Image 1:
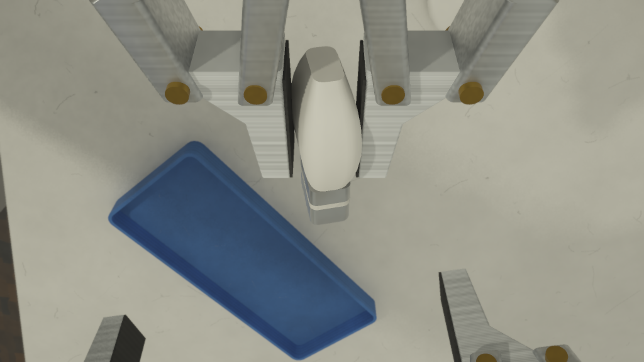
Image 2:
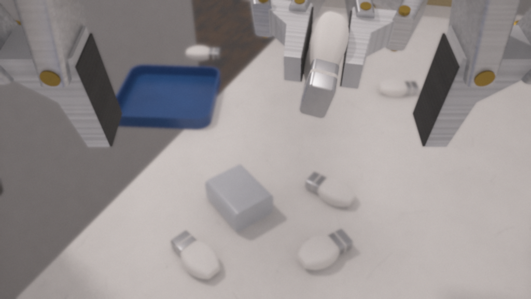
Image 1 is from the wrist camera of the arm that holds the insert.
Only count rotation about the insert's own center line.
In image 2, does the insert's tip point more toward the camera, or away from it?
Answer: toward

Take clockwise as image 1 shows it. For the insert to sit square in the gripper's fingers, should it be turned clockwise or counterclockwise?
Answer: clockwise
